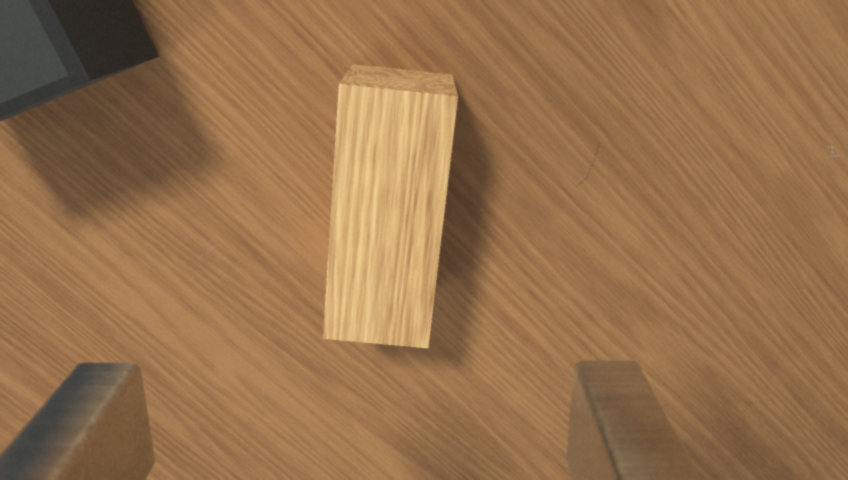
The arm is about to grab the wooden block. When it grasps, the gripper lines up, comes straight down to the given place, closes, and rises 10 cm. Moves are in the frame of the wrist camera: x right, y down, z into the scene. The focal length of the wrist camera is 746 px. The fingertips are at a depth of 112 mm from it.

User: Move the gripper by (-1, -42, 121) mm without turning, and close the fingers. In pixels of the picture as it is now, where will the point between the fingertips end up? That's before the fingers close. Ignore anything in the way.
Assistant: (390, 189)

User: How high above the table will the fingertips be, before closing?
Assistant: 18 mm

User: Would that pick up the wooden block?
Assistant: Yes
